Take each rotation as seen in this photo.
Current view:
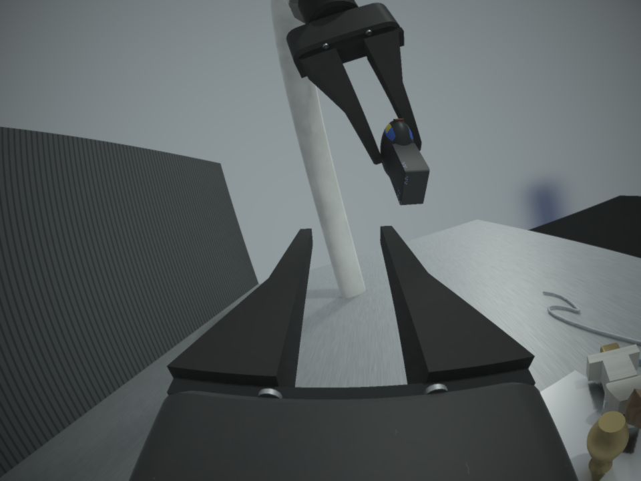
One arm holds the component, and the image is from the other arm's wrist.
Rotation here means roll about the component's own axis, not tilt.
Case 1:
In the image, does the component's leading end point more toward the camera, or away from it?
toward
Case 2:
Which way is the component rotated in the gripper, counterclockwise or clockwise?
clockwise
